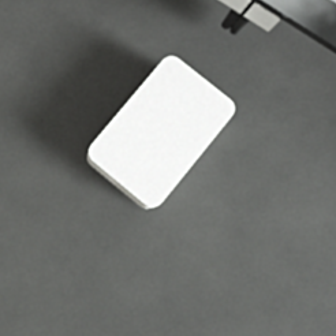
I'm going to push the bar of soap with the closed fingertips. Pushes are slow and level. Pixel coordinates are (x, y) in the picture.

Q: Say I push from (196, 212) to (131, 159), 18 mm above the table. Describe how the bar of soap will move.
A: It slides, and turns clockwise by about 35° (seen from above).
